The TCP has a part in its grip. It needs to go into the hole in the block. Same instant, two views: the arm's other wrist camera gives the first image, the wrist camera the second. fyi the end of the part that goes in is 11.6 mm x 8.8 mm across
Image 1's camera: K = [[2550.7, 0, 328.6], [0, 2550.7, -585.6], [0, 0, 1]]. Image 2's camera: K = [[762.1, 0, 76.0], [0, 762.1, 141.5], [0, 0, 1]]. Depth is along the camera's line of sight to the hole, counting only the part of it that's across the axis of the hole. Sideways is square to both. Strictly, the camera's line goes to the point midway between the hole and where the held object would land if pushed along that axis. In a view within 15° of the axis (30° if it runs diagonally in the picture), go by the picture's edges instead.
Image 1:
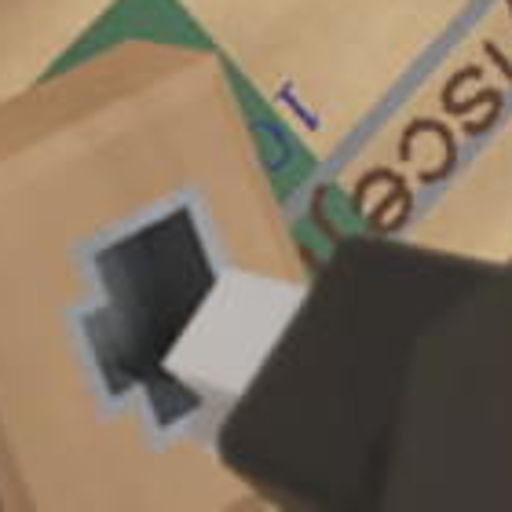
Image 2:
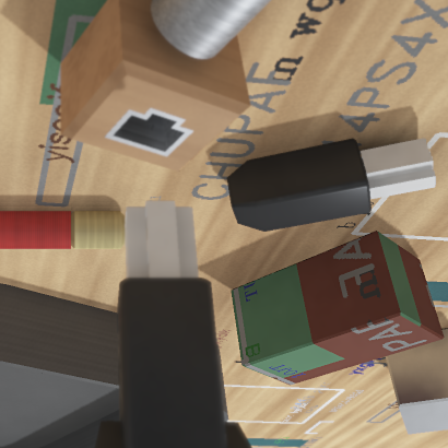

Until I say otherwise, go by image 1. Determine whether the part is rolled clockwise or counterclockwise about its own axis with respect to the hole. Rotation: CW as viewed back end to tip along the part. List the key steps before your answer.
Across its tip, its midline runs from (223, 440) to (307, 309)
Matched to the hole, that would run from (202, 411) to (327, 337)
So it's rolled about 28° counterclockwise
Final answer: counterclockwise

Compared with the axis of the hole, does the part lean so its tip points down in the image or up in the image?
down

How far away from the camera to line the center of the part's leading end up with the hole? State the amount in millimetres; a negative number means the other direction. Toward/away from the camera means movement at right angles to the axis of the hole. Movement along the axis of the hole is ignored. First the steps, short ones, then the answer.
Image 1: tip at (265, 373), hole at (173, 316)
Image 2: tip at (157, 215), hole at (148, 133)
Let g be the gap along the axis, d the offset away from image 1's camera, and s the offset downward in image 1
s ≈ 0.8 mm
In image 1 it looks 6.3 mm out along the axis: 0.35 g + 0.94 d - 0.01 s = 6.3
In image 2 it looks 14.6 mm out along the axis: 0.8 g + 0.06 d - 0.6 s = 14.6
Solving: g = 18.9 mm, d = -0.3 mm
Final answer: 0.3

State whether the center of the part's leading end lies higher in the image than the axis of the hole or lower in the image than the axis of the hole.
lower
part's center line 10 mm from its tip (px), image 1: (337, 399)
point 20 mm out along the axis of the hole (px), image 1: (283, 366)
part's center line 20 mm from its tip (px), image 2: (164, 322)
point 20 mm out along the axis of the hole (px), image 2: (156, 222)
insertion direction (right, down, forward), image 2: [-0.01, -0.80, 0.60]
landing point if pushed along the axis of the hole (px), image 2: (150, 131)
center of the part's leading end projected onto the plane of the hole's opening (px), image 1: (162, 325)
